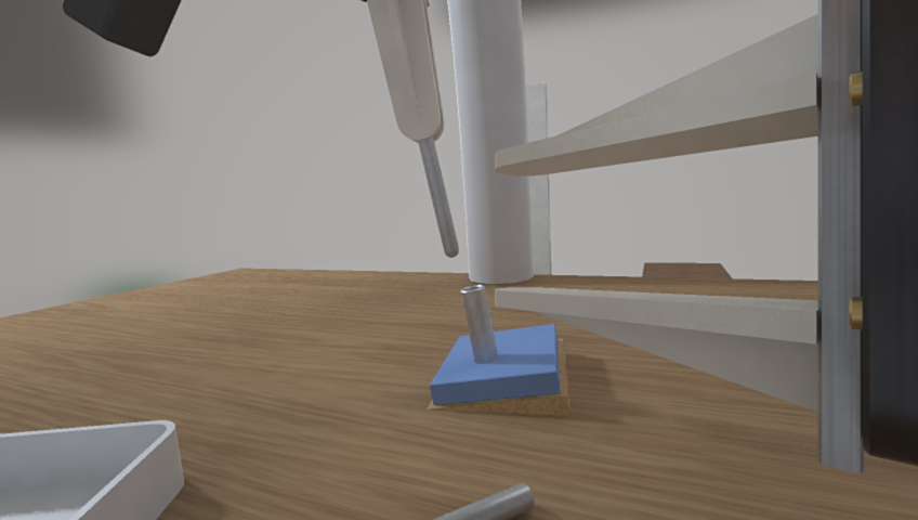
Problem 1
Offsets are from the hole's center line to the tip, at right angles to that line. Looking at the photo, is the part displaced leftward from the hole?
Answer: Yes

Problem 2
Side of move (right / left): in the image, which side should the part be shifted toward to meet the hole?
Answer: Right

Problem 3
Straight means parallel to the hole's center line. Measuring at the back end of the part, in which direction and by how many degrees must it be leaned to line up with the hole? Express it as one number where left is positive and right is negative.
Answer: -2°

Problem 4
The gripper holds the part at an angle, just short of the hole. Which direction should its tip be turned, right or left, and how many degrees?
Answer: Left, 2 degrees

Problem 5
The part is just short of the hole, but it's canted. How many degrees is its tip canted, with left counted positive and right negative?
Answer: -2°
